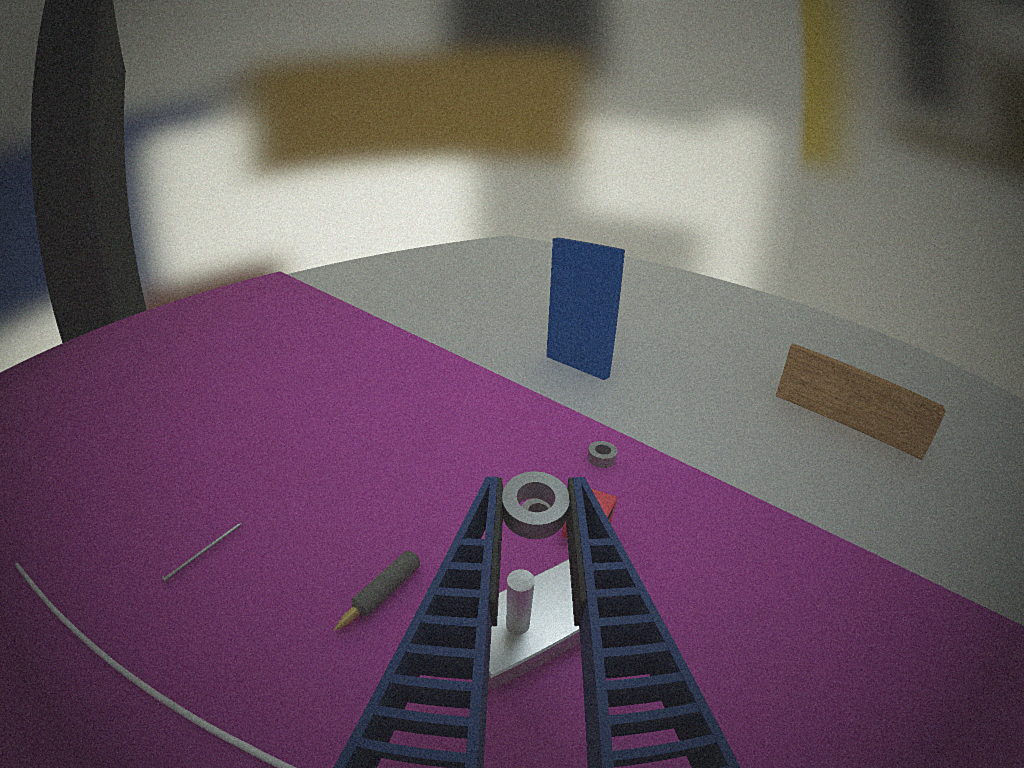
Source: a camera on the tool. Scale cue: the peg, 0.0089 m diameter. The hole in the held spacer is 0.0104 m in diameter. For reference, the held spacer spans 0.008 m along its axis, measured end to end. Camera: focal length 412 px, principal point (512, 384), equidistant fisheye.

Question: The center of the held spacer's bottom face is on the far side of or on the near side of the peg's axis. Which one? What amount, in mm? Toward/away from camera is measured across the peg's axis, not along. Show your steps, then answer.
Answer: Lower end at (534, 512), peg at (520, 580)
Gap along the axis ≈ 28.4 mm
Pushed straight on, it lands at (529, 571)
Its miss has a component of 9.6 px to the far side
Scale that way ≈ 2.43 px/mm
Offset = 9.6 / 2.43 = 4.0 mm
So: Far side, 4.0 mm
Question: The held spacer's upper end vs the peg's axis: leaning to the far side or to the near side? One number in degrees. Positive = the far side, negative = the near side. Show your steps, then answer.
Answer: If it were straight, the held spacer would be seen about 44° from end-on
It's seen about 36° from end-on
Its upper end leans 44 - 36 = 8° to the near side, so its lower end points to the far side
So: -8
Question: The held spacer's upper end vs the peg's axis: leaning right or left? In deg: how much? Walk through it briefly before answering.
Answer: Lower end at (534, 512)
10 mm back along its center line: (536, 491)
If it were straight, that would be at (536, 487)
The difference has a component of 0.6 px right
At about 3.77 px/mm, that's 0.6 / 3.77 = 0.2 mm
Its upper end leans asin(0.2 / 10) = 1° that way, so its lower end points left
So: Right, 1°
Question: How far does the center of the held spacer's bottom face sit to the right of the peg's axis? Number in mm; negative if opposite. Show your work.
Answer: Lower end at (534, 512), peg at (520, 580)
Gap along the axis ≈ 28.4 mm
Pushed straight on, it lands at (529, 571)
Its miss has a component of 7.7 px right
Scale that way ≈ 3.08 px/mm
Offset = 7.7 / 3.08 = 2.5 mm
So: 2.5
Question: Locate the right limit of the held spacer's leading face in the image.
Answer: (566, 514)
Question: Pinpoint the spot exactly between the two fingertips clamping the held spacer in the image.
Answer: (534, 493)
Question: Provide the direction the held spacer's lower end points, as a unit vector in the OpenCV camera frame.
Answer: [-0.02, 0.80, 0.60]
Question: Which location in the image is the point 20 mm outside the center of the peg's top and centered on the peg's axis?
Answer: (523, 541)
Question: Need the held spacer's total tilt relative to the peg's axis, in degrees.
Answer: 9°
